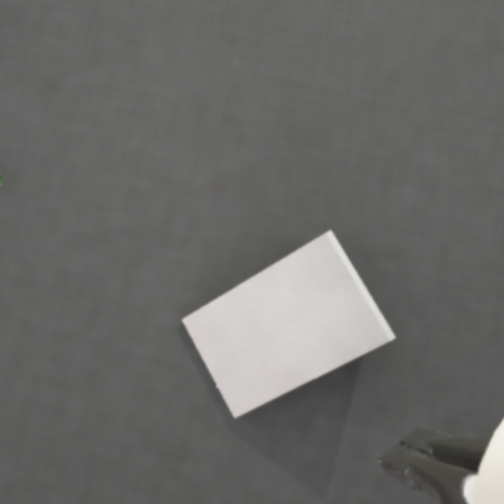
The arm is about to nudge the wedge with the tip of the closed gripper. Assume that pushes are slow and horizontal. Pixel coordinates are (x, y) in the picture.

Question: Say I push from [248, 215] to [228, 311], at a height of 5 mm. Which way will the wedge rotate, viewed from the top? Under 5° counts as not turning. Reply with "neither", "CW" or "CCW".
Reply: CCW
